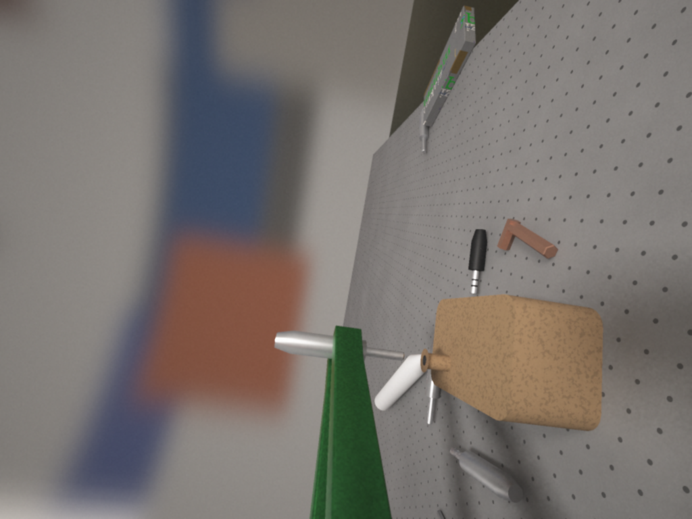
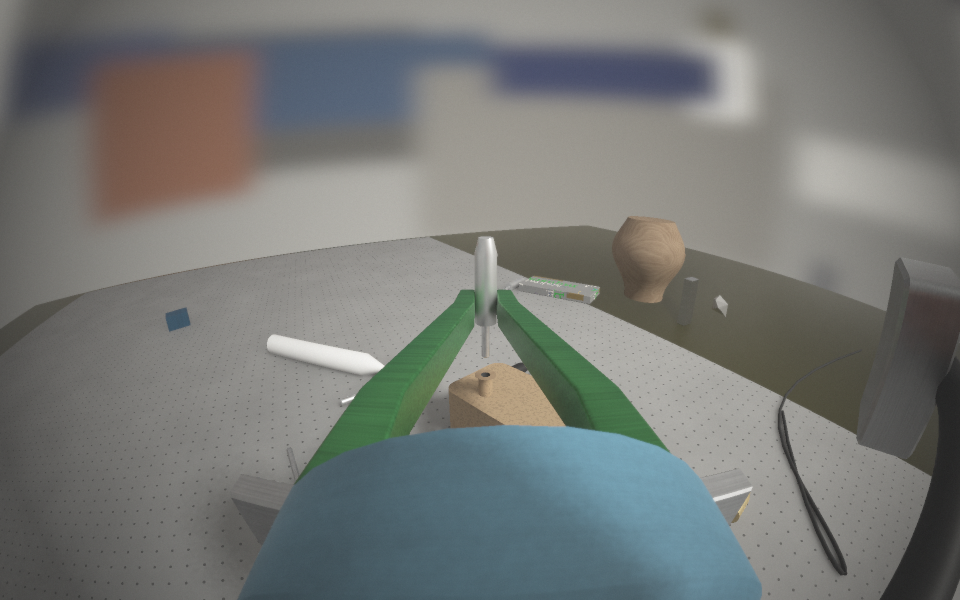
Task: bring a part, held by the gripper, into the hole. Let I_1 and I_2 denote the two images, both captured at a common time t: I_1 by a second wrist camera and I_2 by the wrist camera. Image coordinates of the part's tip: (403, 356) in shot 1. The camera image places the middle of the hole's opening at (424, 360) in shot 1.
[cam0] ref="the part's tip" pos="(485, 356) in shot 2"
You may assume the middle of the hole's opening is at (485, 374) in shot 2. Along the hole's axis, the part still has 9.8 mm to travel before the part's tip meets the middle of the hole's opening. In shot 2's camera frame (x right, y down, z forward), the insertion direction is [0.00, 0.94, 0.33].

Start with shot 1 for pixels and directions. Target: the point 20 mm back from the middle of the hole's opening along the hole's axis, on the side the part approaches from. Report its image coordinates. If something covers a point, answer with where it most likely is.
(381, 354)
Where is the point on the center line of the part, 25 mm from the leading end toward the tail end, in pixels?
(348, 349)
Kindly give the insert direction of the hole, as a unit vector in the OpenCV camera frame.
[0.98, 0.16, 0.10]
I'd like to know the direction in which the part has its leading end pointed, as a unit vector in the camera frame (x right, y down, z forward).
[0.98, 0.15, 0.10]
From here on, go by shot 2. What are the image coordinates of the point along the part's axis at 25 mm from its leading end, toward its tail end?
(485, 307)
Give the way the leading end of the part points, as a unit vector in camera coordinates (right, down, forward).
[0.00, 0.94, 0.33]
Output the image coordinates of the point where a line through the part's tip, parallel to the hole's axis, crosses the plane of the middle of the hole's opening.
(485, 374)
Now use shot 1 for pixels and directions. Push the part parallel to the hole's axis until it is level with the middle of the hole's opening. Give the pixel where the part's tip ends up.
(424, 359)
